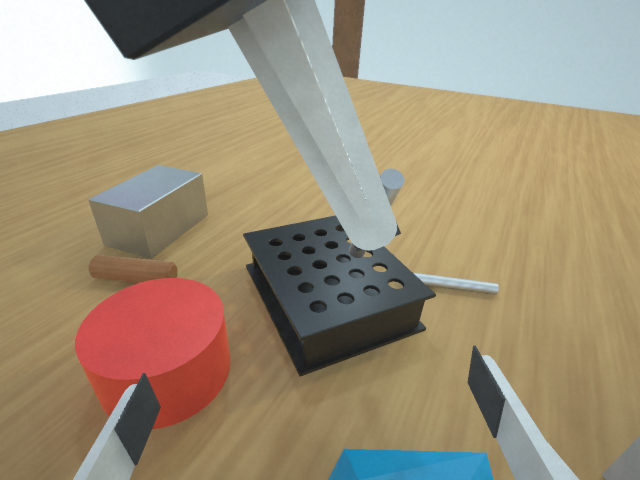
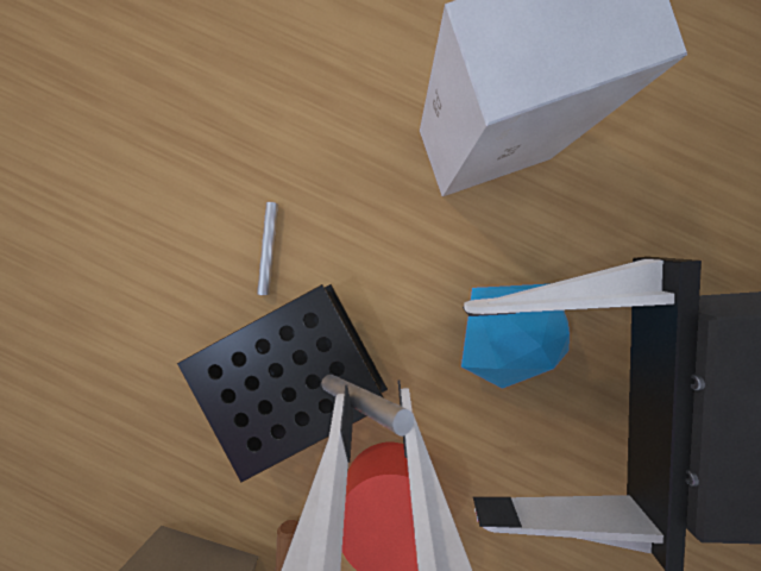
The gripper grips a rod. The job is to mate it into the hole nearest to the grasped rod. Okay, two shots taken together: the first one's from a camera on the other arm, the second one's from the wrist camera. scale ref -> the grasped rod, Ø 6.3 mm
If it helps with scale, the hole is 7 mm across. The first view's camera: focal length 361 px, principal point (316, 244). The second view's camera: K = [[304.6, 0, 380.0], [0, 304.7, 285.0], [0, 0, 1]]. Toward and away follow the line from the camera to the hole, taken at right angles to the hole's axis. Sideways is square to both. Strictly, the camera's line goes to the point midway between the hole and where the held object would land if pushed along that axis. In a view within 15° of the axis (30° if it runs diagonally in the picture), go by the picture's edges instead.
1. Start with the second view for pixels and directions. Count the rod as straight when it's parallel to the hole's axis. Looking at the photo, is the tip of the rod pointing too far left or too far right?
It's pointing too far left.

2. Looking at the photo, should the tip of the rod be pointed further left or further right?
It should be pointed further right.

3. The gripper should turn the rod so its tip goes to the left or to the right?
So the tip goes to the right.

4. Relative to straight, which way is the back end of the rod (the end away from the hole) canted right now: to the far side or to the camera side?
Camera side

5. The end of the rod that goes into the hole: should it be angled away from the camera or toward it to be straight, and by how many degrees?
Toward the camera, 23°

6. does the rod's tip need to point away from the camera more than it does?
no

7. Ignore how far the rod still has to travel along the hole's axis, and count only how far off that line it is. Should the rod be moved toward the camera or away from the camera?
away from the camera
